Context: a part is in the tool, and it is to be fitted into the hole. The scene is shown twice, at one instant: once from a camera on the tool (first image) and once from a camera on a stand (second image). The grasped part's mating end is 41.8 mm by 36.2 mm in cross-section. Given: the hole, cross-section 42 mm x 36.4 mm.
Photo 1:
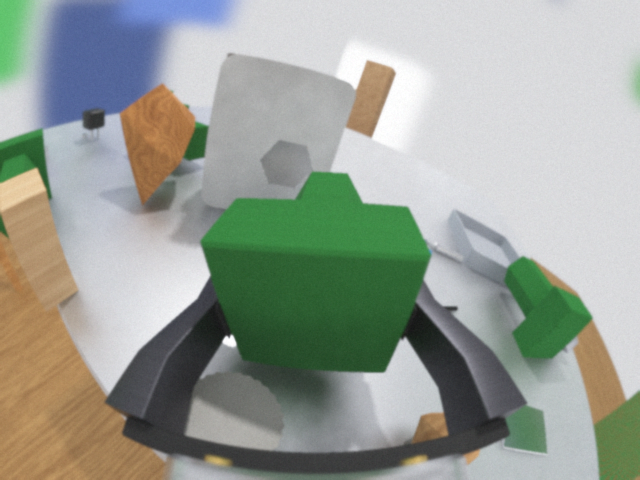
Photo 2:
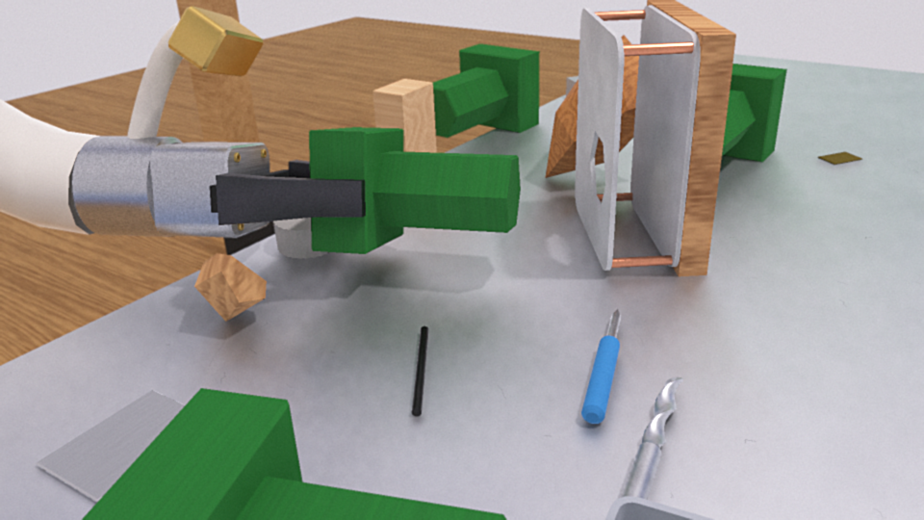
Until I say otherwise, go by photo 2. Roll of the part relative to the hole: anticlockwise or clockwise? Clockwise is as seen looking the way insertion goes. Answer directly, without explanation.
anticlockwise
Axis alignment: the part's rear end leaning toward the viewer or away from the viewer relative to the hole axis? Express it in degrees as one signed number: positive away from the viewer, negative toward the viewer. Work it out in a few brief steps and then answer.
If it were straight, the part would be seen about 85° from end-on
It's seen about 100° from end-on
Its rear end leans 100 - 85 = 15° away from the viewer, so its tip points toward the viewer
Answer: 15
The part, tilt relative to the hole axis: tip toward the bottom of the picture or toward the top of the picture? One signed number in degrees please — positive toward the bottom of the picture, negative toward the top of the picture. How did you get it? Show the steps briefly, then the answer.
Tip at (514, 193)
50 mm back along its center line: (416, 189)
If it were straight, that would be at (412, 198)
The difference has a component of 8.9 px toward the top of the picture
At about 2.01 px/mm, that's 8.9 / 2.01 = 4.4 mm
Its rear end leans asin(4.4 / 50) = 5° that way, so its tip points toward the bottom of the picture
Answer: 5
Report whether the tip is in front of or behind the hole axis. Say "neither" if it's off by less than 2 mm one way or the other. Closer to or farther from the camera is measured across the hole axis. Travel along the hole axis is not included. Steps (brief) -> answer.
Photo 2: tip at (514, 193), hole at (597, 170)
Photo 1: tip at (328, 199), hole at (286, 165)
Let g be the gap along the axis, d the offset away from photo 2's camera, and s the offset downward in photo 2
s ≈ 9.5 mm
In photo 2 it looks 40.8 mm out along the axis: 0.98 g + 0.2 d = 40.8
In photo 1 it looks 21.4 mm across the axis (right is positive): -1.0 d - 0.04 s = 21.4
Solving: g = 46.1 mm, d = -21.8 mm
Answer: in front
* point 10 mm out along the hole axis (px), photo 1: (287, 170)
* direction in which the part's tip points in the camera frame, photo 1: [0.09, -0.54, 0.83]
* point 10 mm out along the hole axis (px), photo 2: (578, 171)
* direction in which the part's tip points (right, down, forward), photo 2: [0.97, 0.06, -0.22]
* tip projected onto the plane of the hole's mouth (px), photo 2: (606, 188)
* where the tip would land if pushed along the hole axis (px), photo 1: (316, 172)
